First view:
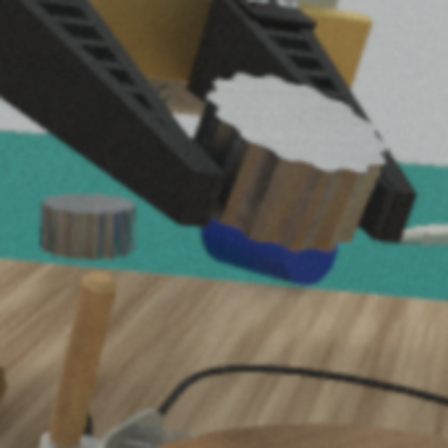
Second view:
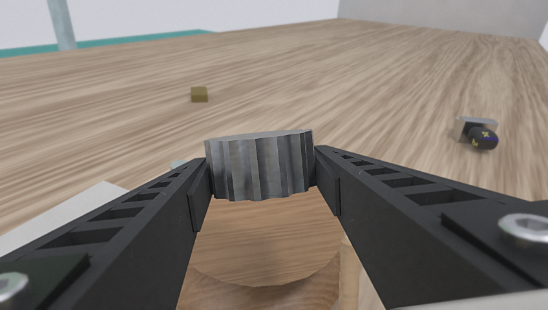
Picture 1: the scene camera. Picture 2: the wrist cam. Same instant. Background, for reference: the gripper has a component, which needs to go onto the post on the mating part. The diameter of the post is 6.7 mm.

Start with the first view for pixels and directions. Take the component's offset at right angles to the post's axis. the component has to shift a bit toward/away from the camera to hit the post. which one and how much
toward, 12.3 mm

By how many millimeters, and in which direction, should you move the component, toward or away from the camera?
12.3 mm toward the camera

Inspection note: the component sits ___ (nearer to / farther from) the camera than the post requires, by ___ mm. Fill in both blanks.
Farther from, 12.3 mm

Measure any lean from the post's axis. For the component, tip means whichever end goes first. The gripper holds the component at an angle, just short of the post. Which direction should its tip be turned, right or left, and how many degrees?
Right, 6 degrees

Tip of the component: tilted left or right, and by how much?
Left by 6°

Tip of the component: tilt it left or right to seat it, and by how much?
Right by 6°

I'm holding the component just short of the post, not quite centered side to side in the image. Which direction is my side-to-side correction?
Leftward.
